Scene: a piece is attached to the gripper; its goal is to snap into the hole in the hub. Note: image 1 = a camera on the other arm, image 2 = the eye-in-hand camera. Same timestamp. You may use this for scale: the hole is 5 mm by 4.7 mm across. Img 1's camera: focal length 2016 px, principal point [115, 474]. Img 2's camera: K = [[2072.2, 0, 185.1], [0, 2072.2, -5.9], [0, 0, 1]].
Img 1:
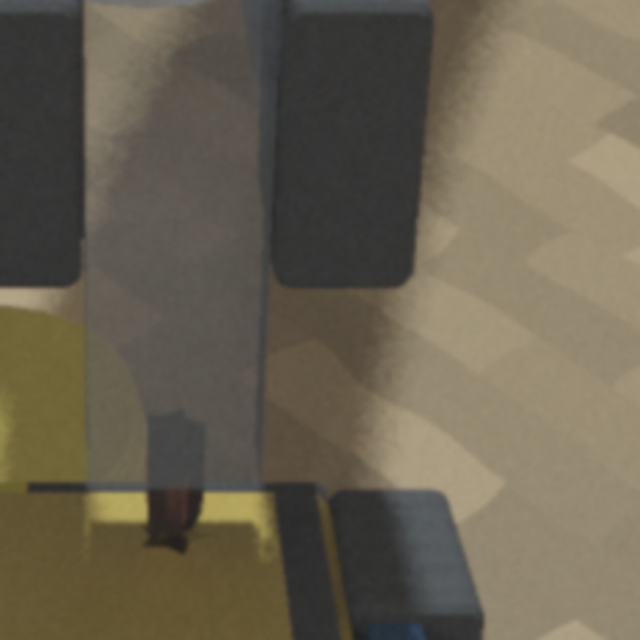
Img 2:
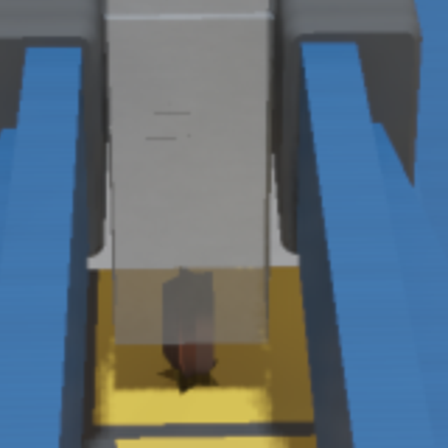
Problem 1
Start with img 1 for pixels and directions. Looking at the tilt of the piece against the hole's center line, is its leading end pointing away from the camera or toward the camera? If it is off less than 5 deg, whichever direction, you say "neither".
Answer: neither
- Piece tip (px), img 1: [171, 528]
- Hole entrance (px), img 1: [171, 535]
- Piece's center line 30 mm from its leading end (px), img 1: [178, 96]
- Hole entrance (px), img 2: [191, 373]
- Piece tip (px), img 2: [191, 367]
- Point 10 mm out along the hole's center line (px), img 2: [190, 266]
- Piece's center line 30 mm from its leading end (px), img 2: [188, 22]
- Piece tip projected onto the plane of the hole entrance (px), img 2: [191, 373]
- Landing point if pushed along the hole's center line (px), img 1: [171, 535]
